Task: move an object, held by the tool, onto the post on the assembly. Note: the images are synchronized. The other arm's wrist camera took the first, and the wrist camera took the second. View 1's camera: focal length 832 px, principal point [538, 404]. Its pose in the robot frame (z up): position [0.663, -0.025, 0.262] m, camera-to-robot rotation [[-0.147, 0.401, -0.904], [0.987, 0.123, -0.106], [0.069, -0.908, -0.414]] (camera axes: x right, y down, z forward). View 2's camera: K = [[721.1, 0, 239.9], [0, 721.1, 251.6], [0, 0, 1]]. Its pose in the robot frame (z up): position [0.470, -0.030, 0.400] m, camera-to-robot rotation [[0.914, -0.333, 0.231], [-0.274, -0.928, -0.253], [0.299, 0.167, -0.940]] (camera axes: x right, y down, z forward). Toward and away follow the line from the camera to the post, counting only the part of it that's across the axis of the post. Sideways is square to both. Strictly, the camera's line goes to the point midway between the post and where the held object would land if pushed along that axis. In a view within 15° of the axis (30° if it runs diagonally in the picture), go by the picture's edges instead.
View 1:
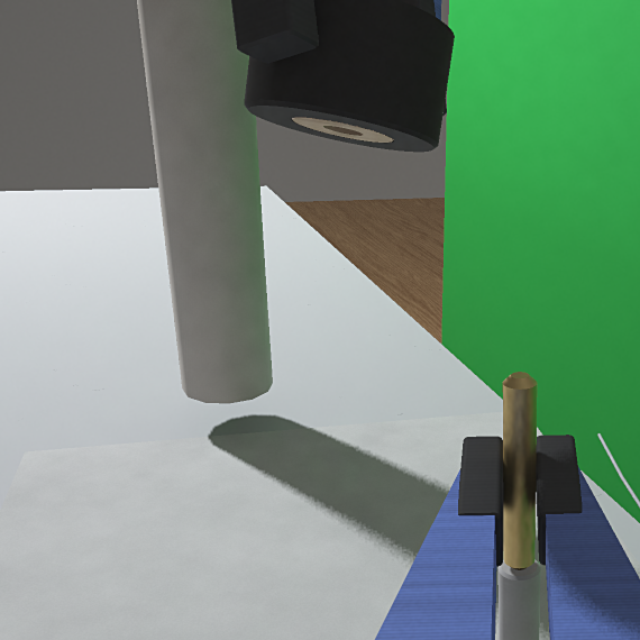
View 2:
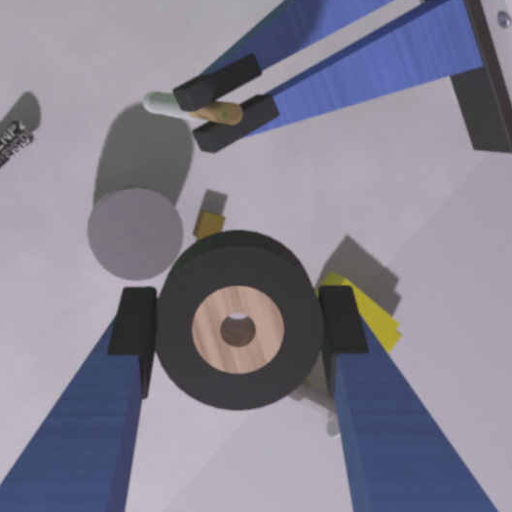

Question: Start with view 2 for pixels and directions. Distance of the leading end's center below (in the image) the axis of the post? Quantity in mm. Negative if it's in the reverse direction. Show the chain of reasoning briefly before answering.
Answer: Leading end at [237, 303], post at [233, 113]
Gap along the axis ≈ 38.4 mm
Pushed straight on, it lands at [196, 265]
Its miss has a component of 151.5 px down in the image
Scale that way ≈ 3.55 px/mm
Offset = 151.5 / 3.55 = 42.7 mm
Answer: 42.7
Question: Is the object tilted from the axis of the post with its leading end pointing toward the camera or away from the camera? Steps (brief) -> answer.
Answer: Leading end at [237, 303]
20 mm back along its center line: [237, 329]
If it were straight, that would be at [266, 331]
The difference has a component of 24.5 px toward the camera
At about 4.28 px/mm, that's 24.5 / 4.28 = 5.7 mm
Its tail end leans asin(5.7 / 20) = 17° that way, so its leading end points away from the camera
Answer: away
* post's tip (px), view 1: [519, 375]
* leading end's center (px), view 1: [343, 130]
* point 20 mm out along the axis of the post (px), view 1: [520, 264]
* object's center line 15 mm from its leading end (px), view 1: [354, 48]
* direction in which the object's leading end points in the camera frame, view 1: [-0.17, 0.98, 0.14]
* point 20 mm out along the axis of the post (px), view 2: [258, 117]
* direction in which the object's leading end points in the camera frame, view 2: [-0.01, -0.20, 0.98]
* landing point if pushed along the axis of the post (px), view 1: [358, 323]
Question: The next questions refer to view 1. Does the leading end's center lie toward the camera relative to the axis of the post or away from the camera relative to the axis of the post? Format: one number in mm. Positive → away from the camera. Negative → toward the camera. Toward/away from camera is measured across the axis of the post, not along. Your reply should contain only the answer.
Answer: 31.9
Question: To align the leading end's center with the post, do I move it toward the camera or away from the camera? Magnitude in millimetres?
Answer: 31.9 mm toward
